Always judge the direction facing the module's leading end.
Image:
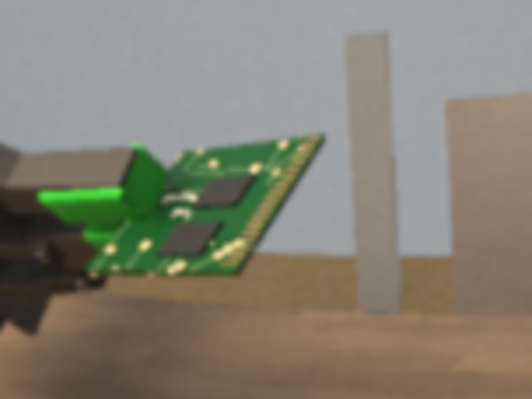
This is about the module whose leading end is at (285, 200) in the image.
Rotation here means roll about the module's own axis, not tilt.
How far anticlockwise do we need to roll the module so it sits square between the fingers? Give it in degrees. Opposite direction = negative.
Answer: 17

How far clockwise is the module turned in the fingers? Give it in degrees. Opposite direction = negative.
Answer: 17
